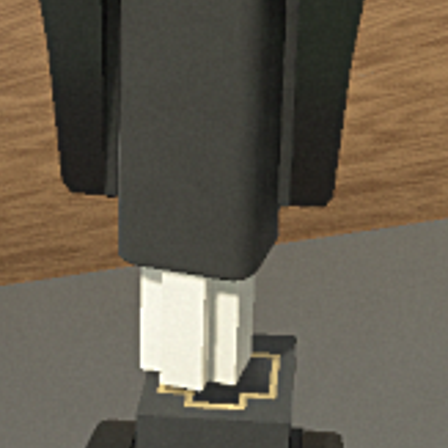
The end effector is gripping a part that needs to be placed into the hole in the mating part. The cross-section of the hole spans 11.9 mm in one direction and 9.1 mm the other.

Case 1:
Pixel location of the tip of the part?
[196, 363]
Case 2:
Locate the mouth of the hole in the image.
[220, 373]
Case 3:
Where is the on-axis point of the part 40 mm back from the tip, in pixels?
[205, 41]
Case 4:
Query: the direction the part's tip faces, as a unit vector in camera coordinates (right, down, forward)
[-0.05, 0.96, 0.26]
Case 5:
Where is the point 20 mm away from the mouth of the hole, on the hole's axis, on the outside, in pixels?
[224, 222]
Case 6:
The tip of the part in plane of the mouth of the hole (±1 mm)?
yes
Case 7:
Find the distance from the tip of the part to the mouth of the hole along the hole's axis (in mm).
0.4 mm
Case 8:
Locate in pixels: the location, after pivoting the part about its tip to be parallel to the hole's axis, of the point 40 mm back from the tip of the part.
[201, 49]
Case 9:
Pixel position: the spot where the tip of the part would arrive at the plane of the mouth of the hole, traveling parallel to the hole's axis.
[196, 366]
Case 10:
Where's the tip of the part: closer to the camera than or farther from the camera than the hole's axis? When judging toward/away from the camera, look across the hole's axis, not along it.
farther
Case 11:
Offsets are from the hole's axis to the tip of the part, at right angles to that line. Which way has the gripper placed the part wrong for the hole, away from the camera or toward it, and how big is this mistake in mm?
Away from the camera, 1.4 mm.
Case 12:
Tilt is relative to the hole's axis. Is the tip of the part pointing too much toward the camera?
Yes
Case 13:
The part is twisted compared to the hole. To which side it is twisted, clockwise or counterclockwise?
Clockwise
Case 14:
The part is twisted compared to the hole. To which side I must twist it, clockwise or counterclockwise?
Counterclockwise
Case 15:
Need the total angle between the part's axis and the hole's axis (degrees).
3°
